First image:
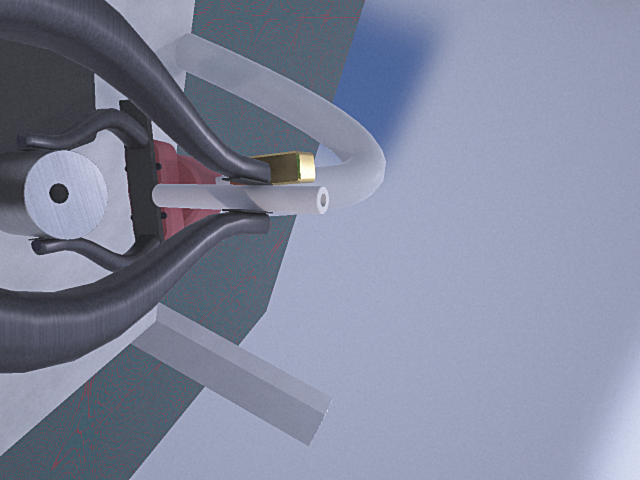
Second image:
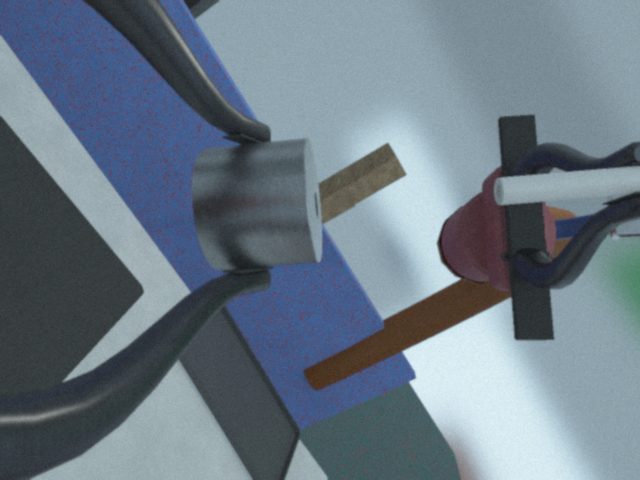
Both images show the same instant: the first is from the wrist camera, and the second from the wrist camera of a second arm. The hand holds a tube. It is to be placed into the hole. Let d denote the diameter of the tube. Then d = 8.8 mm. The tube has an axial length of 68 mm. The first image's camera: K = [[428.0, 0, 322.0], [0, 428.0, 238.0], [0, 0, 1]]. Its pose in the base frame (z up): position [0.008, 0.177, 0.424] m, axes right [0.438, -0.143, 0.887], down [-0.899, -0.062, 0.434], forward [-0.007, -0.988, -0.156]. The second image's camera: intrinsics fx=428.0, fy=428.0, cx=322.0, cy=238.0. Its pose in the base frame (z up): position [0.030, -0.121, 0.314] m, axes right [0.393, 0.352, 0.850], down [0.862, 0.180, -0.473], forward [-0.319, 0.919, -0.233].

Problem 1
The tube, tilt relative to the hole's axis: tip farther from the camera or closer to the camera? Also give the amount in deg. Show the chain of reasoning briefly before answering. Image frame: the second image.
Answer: Tip at (498, 191)
30 mm back along its center line: (592, 183)
If it were straight, that would be at (594, 182)
The difference has a component of 1.8 px farther from the camera
At about 1.7 px/mm, that's 1.8 / 1.7 = 1.1 mm
Its back end leans asin(1.1 / 30) = 2° that way, so its tip points closer to the camera
Final answer: closer, 2°

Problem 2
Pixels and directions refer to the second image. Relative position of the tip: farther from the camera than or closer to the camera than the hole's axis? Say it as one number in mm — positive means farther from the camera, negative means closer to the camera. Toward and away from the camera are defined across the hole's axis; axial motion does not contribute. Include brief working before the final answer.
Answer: The second image: tip at (498, 191), hole at (316, 205)
The first image: tip at (161, 195), hole at (59, 193)
Let g be the gap along the axis, d the offset away from the second image's camera, and s the offset downward in the second image
s ≈ 1.0 mm
In the second image it looks 59.9 mm out along the axis: 1.0 g + 0.1 d = 59.9
In the first image it looks 33.1 mm out along the axis: 0.58 g - 0.81 d - 0.12 s = 33.1
Solving: g = 59.7 mm, d = 1.8 mm
Final answer: +1.8

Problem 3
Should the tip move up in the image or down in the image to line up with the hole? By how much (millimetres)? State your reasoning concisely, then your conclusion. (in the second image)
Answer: Tip at (498, 191), hole at (316, 205)
Gap along the axis ≈ 60.0 mm
Pushed straight in, it lands at (317, 208)
Its miss has a component of 3.0 px down in the image
Scale that way ≈ 2.96 px/mm
Offset = 3.0 / 2.96 = 1.0 mm
Final answer: up, 1.0 mm

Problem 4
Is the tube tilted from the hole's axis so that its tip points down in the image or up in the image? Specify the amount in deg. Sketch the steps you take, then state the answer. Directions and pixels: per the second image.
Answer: Tip at (498, 191)
30 mm back along its center line: (592, 183)
If it were straight, that would be at (594, 182)
The difference has a component of 0.9 px down in the image
At about 3.11 px/mm, that's 0.9 / 3.11 = 0.3 mm
Its back end leans asin(0.3 / 30) = 1° that way, so its tip points up in the image
Final answer: up, 1°
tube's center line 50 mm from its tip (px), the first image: (273, 198)
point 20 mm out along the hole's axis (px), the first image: (91, 194)
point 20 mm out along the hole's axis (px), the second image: (376, 199)
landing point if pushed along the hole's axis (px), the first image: (54, 191)

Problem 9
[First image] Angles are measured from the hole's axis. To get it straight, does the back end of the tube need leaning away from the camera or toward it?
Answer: Away from the camera
